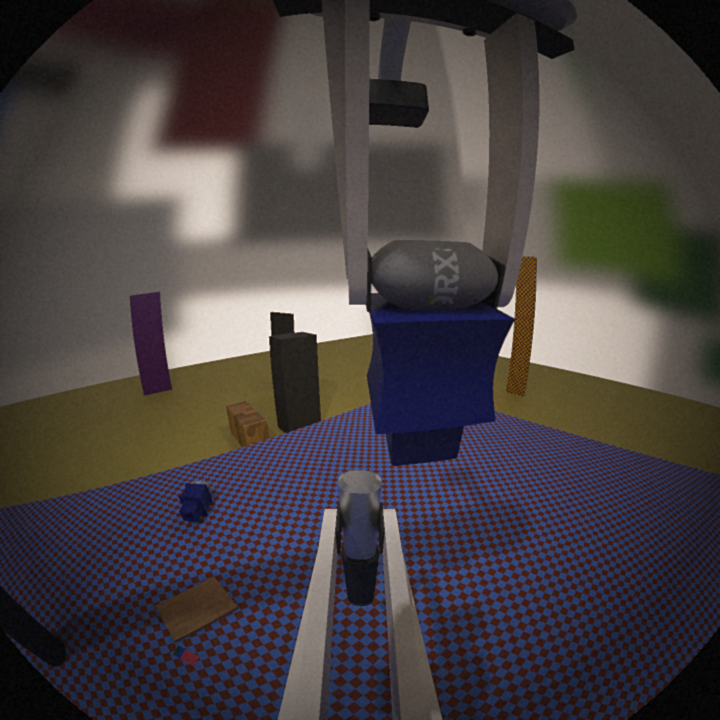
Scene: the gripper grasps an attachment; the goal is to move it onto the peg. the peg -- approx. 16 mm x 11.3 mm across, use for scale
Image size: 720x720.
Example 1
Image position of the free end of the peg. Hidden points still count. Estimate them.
[359, 478]
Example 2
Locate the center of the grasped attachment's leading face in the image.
[419, 444]
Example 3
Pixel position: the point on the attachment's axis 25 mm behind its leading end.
[424, 393]
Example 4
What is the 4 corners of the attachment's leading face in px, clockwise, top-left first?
[384, 431], [442, 425], [458, 458], [391, 467]
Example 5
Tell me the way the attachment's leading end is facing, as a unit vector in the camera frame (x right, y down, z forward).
[0.04, 0.91, 0.41]
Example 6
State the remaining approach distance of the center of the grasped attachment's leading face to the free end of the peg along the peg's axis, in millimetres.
1 mm
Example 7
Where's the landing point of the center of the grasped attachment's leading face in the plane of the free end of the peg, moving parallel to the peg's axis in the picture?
[419, 446]
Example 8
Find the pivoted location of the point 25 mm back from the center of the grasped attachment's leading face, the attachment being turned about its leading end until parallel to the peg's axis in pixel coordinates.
[427, 393]
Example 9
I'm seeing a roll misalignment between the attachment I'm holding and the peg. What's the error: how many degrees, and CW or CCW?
5° CCW
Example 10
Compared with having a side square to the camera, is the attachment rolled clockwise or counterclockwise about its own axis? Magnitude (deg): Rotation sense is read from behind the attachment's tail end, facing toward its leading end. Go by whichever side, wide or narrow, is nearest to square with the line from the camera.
counterclockwise, 17°
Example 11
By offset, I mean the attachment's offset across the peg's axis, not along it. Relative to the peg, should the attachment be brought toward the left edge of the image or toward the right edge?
It should be brought toward the left edge.
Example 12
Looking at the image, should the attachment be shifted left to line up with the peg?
Yes
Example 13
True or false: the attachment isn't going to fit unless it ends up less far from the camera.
True
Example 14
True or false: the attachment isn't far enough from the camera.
False
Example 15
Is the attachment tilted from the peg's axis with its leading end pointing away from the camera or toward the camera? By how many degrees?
0°
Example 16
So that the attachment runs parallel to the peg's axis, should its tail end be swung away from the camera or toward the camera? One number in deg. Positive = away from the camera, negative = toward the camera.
0
